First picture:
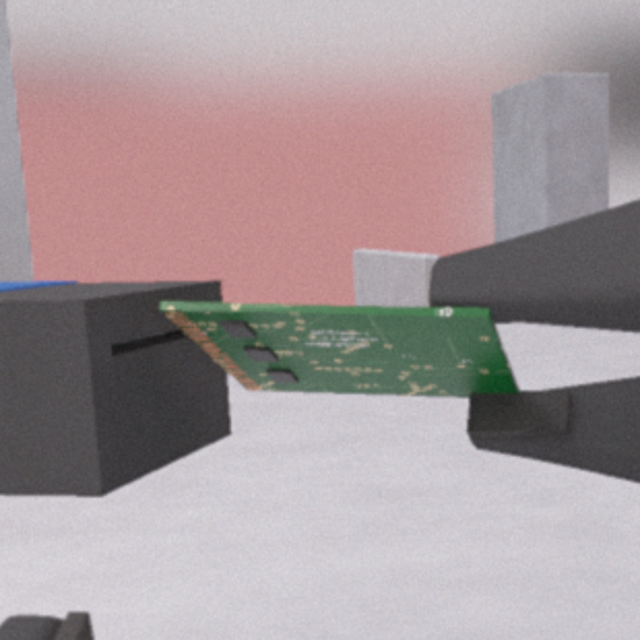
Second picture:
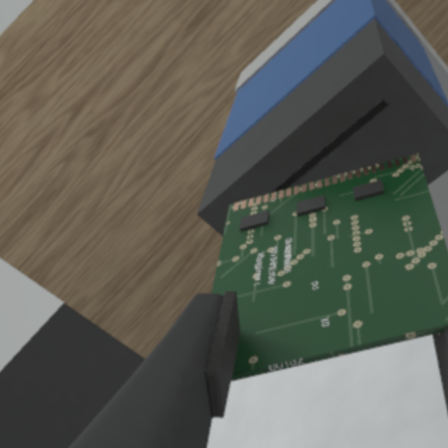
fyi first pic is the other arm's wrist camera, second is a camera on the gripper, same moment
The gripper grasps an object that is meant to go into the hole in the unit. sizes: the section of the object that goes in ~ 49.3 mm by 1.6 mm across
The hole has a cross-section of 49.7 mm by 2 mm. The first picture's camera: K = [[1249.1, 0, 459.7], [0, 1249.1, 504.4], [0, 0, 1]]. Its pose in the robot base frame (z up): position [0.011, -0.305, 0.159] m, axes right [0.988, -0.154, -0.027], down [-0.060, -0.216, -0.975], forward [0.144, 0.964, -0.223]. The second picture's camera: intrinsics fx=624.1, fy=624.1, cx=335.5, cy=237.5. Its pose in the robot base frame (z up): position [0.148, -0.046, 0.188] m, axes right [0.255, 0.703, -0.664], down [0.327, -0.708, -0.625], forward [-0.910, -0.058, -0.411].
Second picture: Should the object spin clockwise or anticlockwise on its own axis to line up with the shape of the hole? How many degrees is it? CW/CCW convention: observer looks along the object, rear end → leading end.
anticlockwise, 25 deg
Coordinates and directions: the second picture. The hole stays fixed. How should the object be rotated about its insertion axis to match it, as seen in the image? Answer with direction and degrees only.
counterclockwise 25 degrees
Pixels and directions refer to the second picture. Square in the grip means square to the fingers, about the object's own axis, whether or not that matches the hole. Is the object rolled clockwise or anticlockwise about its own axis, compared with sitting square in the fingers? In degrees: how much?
anticlockwise, 16 deg
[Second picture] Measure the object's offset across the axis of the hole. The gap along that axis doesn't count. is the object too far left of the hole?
no
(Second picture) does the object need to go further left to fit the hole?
yes
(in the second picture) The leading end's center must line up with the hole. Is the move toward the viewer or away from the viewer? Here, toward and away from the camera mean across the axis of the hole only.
toward
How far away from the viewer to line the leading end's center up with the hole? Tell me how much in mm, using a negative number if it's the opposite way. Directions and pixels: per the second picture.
-1.0
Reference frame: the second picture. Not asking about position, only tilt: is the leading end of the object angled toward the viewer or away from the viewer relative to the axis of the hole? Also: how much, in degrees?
toward, 1 deg
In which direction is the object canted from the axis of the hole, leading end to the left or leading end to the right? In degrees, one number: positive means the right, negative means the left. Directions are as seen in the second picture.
-1
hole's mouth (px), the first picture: (167, 337)
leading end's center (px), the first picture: (207, 350)
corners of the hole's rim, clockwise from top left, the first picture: (112, 345), (211, 322), (212, 331), (113, 356)
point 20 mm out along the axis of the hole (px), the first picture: (261, 336)
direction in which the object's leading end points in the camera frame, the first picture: [-0.98, -0.05, 0.17]
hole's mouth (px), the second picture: (312, 163)
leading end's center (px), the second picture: (322, 181)
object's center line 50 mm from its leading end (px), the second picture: (326, 313)
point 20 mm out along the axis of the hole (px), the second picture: (310, 201)
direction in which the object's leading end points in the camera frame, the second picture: [-0.03, -0.56, 0.83]
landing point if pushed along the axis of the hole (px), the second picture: (322, 167)
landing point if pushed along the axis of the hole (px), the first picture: (170, 350)
